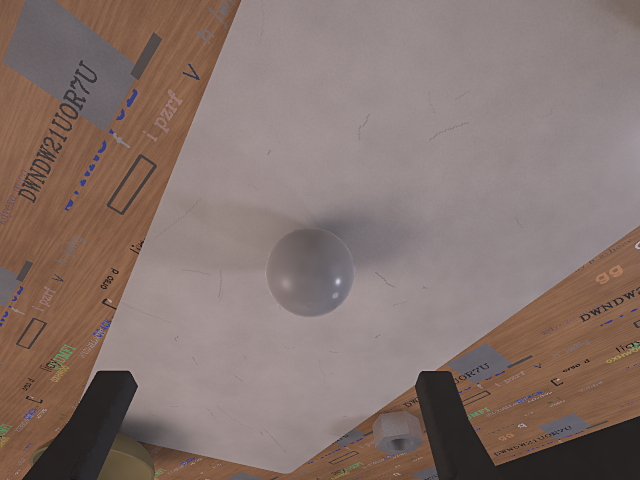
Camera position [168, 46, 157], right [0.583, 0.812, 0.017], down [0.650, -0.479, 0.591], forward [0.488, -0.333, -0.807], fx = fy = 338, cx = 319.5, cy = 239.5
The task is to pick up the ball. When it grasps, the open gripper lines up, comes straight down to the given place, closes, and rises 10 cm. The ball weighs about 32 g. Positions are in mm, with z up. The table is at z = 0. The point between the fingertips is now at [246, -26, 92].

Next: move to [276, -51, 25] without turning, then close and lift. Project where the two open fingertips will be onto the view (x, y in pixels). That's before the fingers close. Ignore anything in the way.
[203, 307] and [370, 308]

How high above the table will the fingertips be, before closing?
25 mm

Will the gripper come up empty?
Yes
